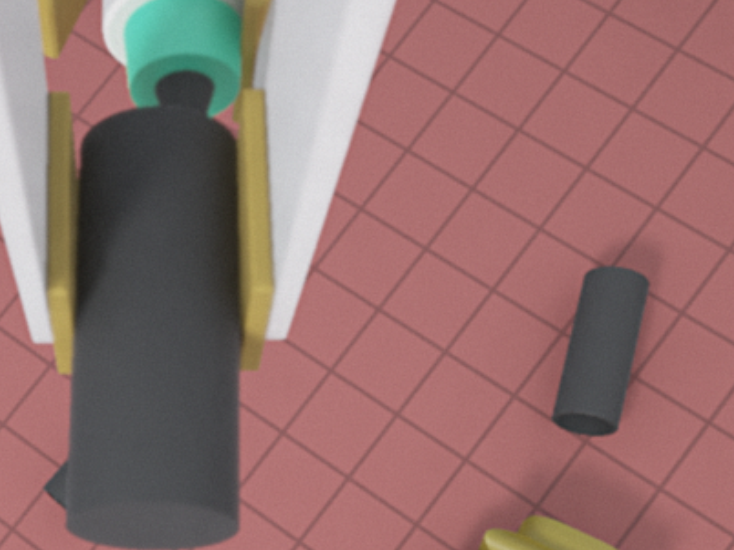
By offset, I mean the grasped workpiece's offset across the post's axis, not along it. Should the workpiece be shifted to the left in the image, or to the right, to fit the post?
It should be shifted to the right.

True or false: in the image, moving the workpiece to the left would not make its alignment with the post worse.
False

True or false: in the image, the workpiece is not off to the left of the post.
False

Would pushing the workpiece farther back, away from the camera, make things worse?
No

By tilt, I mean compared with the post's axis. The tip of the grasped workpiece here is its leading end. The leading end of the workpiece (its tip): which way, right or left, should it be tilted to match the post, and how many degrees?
Left, 2°

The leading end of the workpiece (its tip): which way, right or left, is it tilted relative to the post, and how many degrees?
Right, 2°

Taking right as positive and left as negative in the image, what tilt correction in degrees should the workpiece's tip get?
-2°
